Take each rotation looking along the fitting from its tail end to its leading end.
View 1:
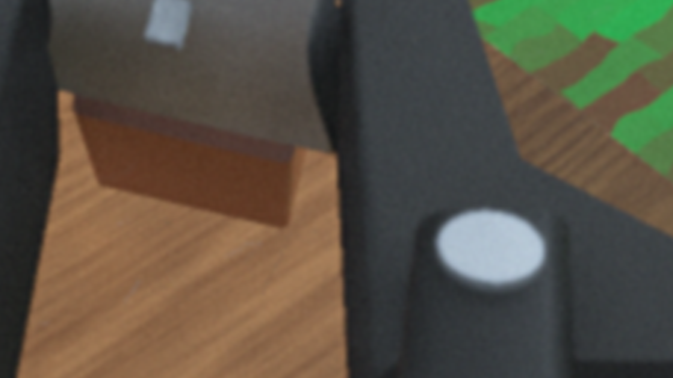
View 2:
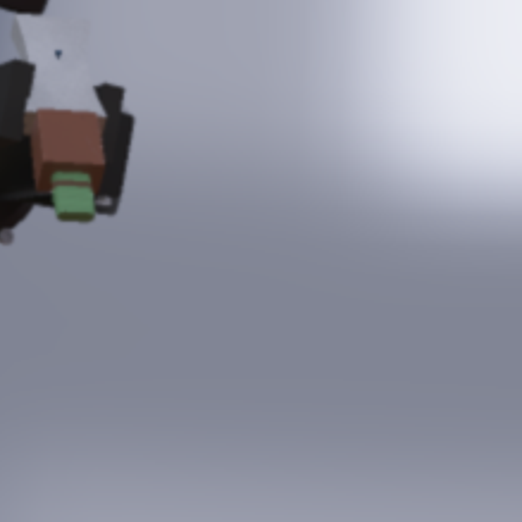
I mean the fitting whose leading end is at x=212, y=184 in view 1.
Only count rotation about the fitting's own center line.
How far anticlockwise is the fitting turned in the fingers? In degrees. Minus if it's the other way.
-13
